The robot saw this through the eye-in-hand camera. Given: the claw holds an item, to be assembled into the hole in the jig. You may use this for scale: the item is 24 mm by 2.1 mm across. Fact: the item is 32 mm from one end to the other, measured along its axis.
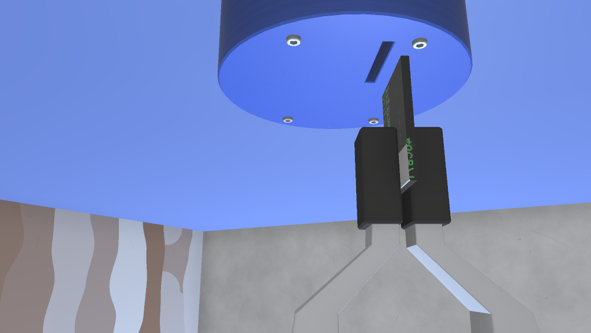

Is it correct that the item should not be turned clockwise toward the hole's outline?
No
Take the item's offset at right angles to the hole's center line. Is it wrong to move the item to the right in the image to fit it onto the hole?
Yes
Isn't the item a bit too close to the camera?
Yes
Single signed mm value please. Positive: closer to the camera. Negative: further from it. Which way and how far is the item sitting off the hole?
10.2
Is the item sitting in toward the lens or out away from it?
in
